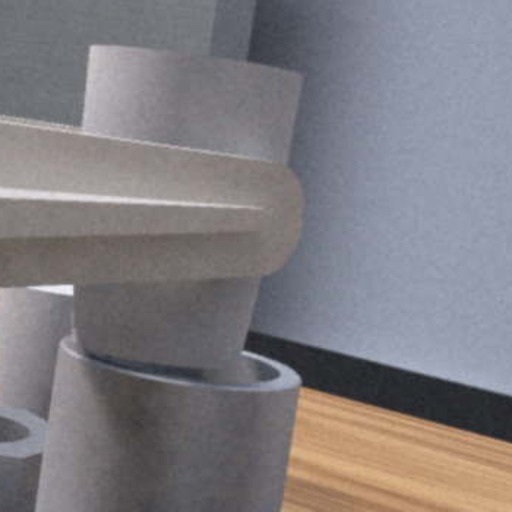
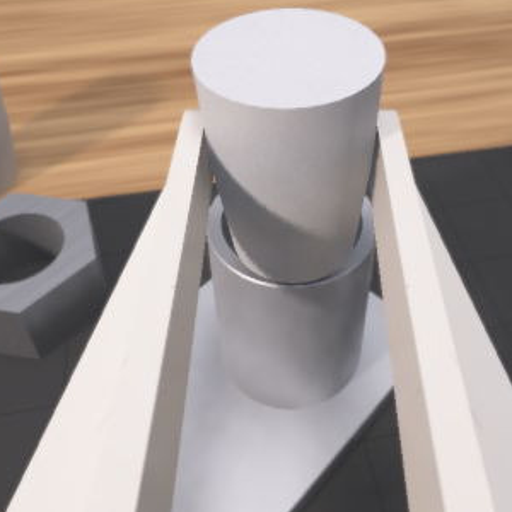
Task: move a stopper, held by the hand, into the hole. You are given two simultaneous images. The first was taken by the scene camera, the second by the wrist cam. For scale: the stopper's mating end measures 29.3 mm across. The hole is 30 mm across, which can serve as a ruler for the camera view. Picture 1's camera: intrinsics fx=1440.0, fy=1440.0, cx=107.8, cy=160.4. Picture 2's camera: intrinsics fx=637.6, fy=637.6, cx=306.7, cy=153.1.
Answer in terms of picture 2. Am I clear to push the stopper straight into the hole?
No. Move the stopper 1 mm left and 6 mm to the far side. Then slide it straight in.
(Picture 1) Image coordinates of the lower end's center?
(155, 350)
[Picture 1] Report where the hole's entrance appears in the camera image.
(180, 357)
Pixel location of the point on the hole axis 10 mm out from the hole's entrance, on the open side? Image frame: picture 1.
(190, 291)
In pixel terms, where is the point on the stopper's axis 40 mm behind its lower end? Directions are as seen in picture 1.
(193, 78)
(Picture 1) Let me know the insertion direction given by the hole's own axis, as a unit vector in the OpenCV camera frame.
[-0.15, 0.99, 0.05]
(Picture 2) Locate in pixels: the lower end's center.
(294, 235)
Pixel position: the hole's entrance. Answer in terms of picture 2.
(292, 218)
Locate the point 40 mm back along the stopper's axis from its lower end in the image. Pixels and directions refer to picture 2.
(288, 66)
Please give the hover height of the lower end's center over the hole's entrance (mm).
1 mm
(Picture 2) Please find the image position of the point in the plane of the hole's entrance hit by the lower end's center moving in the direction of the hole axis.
(294, 239)
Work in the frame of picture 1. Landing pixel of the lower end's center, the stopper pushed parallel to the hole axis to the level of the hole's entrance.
(154, 359)
